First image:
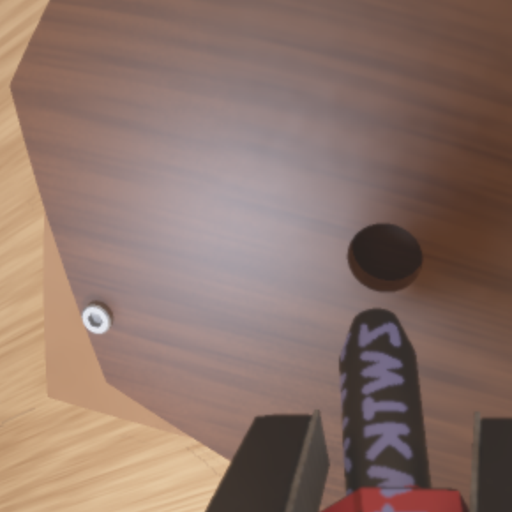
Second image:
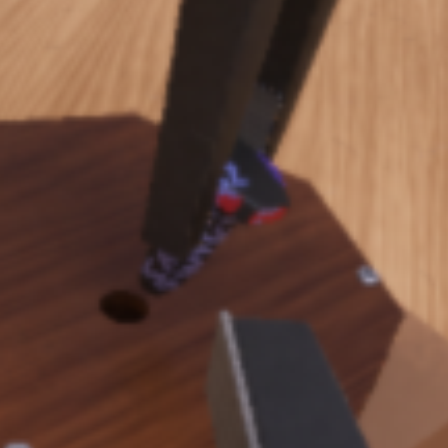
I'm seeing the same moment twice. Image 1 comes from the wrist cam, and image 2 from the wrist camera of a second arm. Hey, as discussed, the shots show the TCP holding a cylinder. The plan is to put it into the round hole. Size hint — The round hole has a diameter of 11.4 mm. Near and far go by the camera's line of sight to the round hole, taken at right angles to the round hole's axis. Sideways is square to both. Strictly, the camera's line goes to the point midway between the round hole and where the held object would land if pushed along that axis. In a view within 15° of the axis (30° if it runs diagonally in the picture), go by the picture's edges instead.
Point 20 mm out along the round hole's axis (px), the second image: (136, 234)
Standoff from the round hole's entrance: 9.9 mm
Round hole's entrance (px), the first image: (384, 258)
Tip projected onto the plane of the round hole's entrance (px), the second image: (144, 318)
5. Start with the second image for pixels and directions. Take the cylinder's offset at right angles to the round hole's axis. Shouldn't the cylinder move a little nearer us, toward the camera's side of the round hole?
No
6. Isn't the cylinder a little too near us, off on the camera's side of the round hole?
Yes
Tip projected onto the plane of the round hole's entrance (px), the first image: (384, 291)
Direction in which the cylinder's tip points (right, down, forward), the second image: [-0.45, 0.60, 0.66]
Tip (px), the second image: (151, 284)
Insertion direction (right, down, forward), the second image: [-0.06, 0.75, 0.66]
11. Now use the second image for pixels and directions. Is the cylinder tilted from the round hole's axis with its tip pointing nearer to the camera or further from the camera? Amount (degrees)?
1° further
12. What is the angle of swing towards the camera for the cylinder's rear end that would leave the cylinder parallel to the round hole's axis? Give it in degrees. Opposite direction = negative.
-1
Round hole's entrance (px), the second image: (124, 307)
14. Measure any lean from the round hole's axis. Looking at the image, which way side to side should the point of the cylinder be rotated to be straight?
Right
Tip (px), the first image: (375, 323)
